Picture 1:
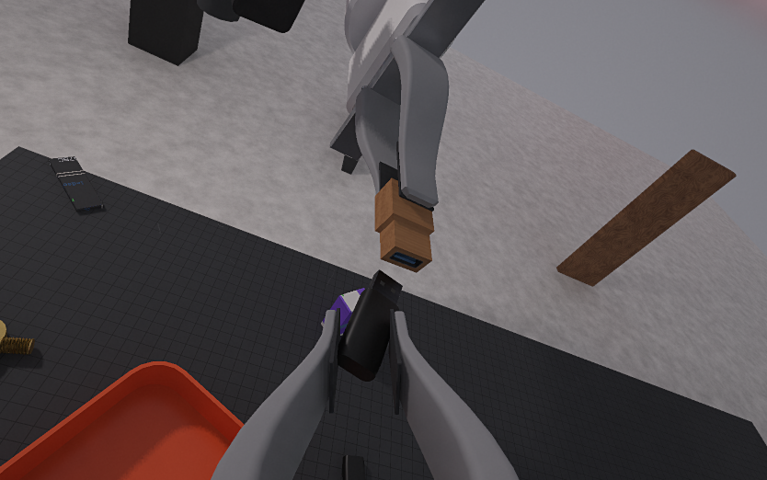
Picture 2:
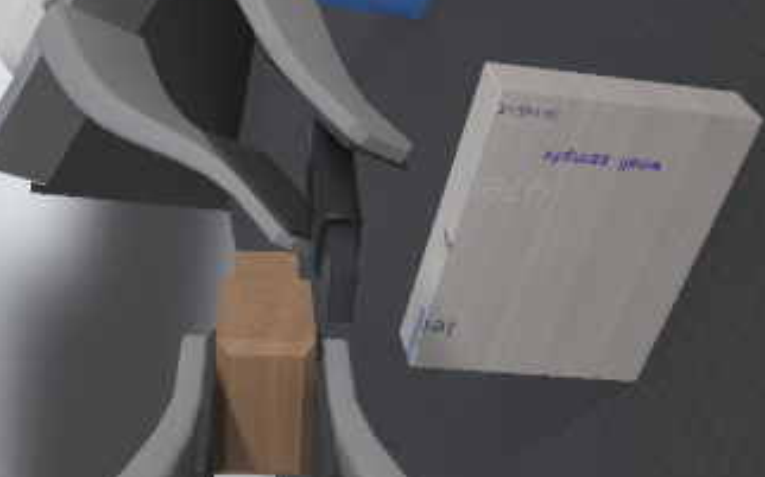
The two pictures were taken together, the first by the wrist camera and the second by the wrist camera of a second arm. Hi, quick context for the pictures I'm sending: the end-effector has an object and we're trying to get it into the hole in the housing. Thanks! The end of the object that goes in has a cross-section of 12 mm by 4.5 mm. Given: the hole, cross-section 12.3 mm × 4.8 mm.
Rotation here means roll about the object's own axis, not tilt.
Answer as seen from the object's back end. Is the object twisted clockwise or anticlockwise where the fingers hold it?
clockwise
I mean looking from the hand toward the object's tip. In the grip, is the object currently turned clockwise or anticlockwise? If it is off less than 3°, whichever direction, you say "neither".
clockwise
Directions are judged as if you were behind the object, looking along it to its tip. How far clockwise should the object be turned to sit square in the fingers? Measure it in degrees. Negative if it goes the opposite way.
-31
